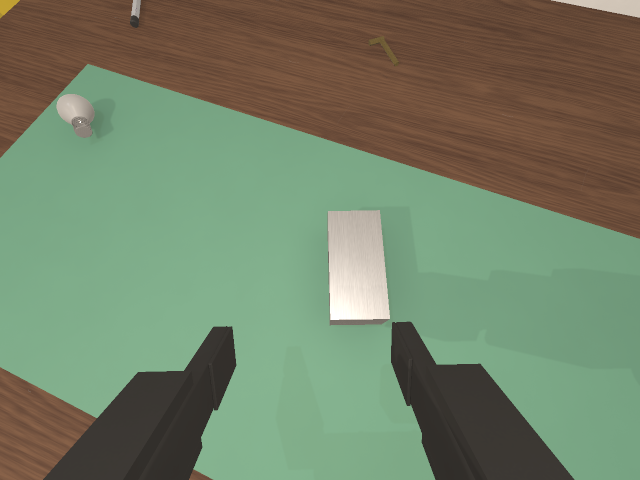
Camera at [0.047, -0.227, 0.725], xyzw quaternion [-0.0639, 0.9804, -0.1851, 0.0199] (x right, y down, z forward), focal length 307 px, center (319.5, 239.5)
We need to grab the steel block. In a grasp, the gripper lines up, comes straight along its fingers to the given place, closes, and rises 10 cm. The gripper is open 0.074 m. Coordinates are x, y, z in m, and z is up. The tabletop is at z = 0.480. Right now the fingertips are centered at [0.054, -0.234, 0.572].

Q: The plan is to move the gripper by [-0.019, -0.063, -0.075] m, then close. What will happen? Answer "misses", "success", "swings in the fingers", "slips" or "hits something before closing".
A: success

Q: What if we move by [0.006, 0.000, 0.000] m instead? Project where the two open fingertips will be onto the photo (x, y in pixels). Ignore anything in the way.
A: [223, 344] and [379, 340]

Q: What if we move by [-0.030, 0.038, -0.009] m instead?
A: [286, 444] and [450, 440]

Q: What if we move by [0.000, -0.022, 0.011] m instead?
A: [239, 295] and [398, 291]
